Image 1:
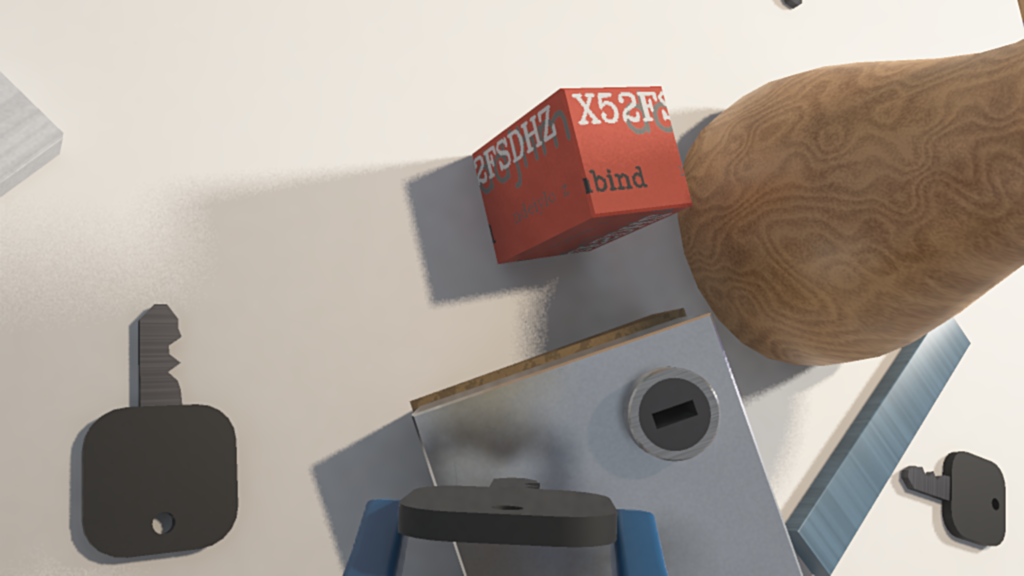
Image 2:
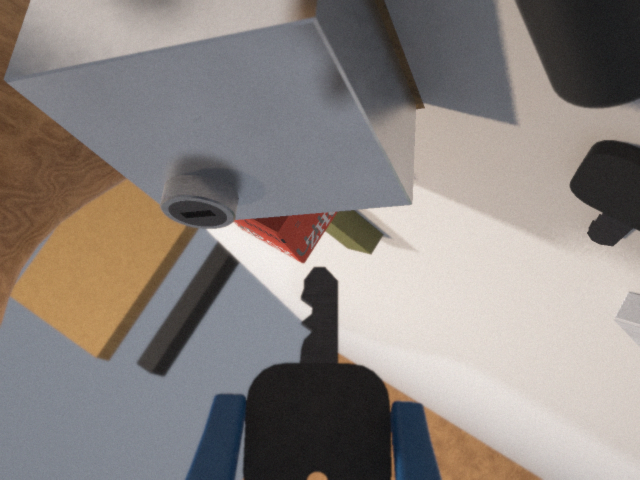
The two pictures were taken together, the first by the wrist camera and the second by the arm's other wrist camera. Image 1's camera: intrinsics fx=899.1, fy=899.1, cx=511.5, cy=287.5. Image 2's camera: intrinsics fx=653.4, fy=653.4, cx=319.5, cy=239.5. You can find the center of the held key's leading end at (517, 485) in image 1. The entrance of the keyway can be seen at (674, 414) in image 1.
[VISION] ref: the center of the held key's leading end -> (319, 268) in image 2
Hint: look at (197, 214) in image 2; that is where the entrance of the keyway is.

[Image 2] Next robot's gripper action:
Swing the held key's rear end 5° left, pivoting on its tip. Twist it 21° counterclockwise, as seen from its rear end. Shift the held key 27.9 mm left and 15.9 mm farther from the camera. Then slide it straight in.

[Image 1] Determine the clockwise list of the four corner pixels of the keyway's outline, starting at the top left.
(651, 413), (692, 399), (698, 414), (656, 429)

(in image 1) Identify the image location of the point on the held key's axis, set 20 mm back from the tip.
(513, 500)

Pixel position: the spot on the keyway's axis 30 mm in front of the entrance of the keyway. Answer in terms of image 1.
(717, 427)

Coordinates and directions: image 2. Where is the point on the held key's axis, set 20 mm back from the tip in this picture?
(318, 365)

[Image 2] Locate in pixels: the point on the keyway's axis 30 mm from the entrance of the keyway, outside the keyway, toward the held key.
(175, 339)

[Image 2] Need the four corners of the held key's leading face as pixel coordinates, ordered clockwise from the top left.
(313, 266), (325, 266), (325, 270), (313, 270)

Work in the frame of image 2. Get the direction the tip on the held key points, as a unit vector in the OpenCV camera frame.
[0.01, -0.93, 0.36]

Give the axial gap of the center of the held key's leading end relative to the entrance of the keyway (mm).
15.5

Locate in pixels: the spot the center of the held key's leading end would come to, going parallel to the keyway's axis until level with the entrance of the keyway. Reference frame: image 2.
(325, 201)

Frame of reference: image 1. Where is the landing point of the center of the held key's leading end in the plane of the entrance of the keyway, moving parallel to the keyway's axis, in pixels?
(513, 472)
